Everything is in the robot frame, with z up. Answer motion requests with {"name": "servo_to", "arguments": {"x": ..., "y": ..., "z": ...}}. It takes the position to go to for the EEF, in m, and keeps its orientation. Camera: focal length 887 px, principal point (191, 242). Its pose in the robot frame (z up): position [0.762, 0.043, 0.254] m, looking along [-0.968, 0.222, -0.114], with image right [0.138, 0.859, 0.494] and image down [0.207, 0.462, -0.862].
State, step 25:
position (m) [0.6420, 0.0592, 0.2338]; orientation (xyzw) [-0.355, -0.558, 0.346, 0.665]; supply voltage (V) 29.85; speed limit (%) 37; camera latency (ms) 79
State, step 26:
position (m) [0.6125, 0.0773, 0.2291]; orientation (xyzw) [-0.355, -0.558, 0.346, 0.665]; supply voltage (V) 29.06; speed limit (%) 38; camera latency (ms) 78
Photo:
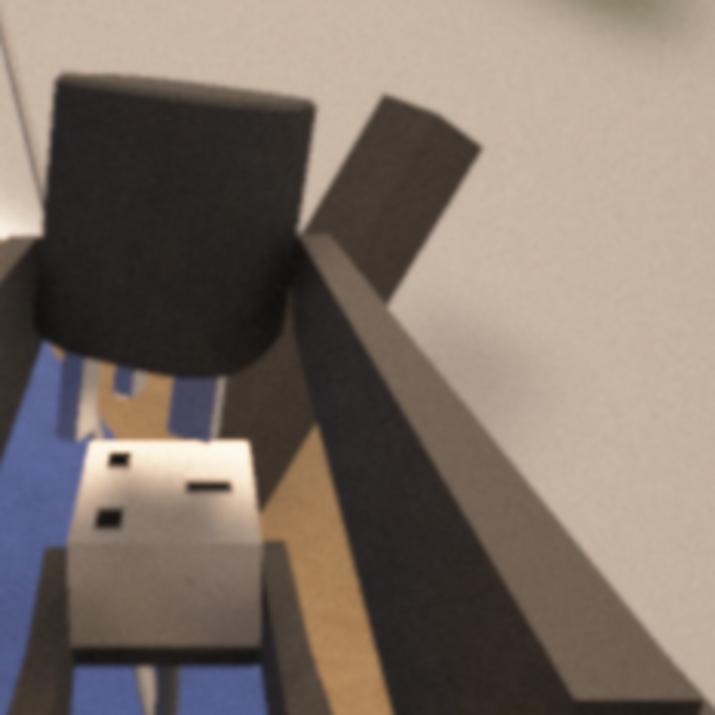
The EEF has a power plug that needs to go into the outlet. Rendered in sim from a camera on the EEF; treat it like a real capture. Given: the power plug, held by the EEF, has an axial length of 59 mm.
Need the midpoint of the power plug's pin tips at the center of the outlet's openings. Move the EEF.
{"name": "servo_to", "arguments": {"x": 0.6115, "y": 0.0858, "z": 0.2198}}
